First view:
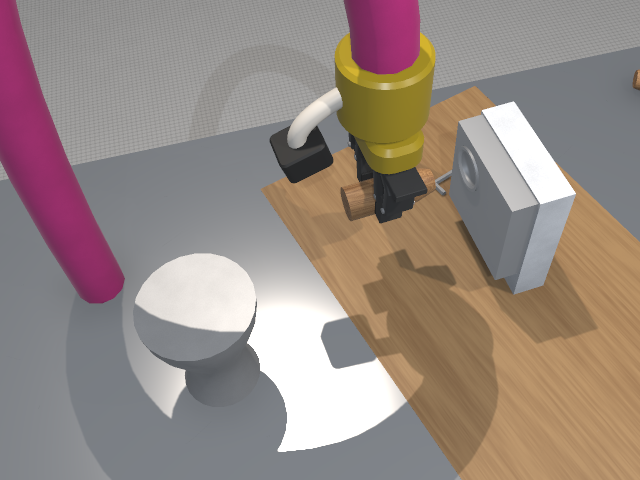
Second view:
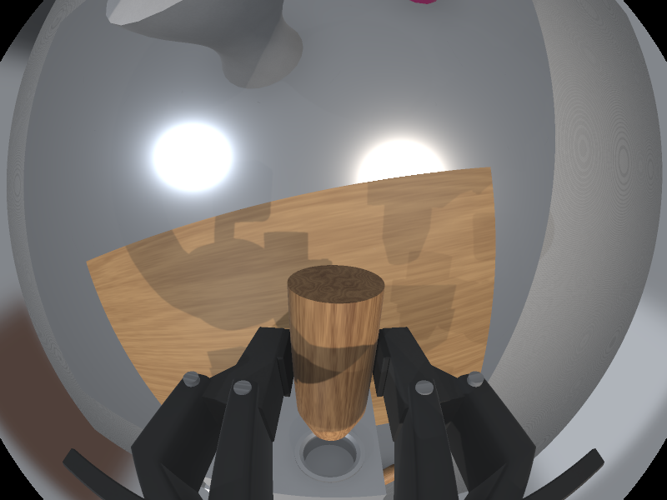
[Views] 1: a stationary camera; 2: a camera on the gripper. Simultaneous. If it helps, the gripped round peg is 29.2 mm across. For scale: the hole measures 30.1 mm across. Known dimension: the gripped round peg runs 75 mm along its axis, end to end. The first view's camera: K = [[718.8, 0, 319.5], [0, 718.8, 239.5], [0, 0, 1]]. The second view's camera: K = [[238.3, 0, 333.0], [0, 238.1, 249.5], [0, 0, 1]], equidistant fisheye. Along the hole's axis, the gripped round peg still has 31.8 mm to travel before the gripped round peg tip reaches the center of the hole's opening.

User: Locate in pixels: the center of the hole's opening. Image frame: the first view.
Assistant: (466, 169)
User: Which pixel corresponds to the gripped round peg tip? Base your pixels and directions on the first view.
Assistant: (431, 179)
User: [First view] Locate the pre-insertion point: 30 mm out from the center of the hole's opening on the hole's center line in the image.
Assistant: (433, 178)
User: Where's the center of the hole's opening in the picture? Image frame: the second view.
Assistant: (330, 451)
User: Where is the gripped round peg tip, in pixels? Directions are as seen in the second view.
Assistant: (330, 424)
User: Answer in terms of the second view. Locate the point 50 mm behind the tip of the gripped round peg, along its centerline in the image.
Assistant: (333, 346)
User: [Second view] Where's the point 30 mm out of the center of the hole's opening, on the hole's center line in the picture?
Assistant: (331, 426)
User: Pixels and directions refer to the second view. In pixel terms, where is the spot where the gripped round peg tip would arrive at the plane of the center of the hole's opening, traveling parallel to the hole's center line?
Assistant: (329, 451)
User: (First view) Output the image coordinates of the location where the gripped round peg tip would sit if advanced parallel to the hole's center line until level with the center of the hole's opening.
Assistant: (466, 169)
